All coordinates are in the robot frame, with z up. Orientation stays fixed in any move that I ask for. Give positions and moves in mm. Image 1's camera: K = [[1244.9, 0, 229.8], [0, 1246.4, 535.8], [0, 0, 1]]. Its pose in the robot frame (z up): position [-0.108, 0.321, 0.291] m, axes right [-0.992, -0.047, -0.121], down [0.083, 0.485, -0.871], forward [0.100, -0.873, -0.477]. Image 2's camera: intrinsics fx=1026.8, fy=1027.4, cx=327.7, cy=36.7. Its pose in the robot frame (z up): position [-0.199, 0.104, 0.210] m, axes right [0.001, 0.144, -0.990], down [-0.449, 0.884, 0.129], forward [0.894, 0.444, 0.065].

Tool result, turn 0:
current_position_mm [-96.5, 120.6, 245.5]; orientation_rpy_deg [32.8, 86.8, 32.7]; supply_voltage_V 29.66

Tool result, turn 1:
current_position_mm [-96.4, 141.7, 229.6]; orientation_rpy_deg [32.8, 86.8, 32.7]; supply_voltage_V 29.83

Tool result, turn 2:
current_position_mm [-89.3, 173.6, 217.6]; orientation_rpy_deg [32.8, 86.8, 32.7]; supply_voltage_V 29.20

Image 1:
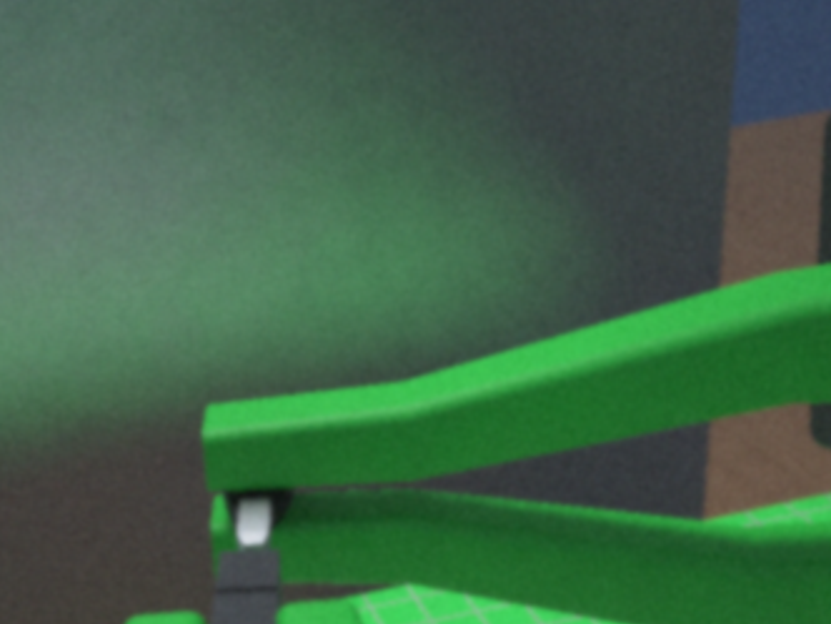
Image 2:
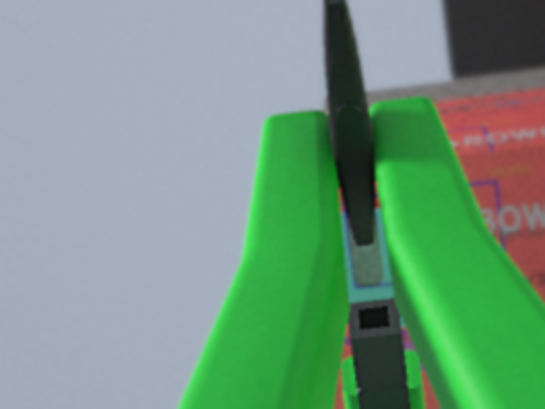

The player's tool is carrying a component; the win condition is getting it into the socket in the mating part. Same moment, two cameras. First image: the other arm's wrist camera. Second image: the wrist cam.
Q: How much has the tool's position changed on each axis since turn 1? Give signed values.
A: [7.1, 31.9, -12.0]
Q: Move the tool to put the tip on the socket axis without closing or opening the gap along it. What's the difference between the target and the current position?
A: [0.0, 0.0, 0.0]
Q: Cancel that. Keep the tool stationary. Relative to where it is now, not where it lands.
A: [0.0, 0.0, 0.0]
